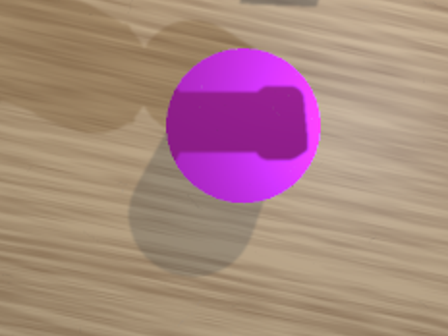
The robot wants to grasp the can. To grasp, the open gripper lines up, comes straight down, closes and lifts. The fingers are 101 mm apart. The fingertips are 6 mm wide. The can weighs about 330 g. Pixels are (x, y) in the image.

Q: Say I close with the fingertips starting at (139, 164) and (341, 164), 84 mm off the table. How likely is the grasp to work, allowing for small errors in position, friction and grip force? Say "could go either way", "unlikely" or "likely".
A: could go either way
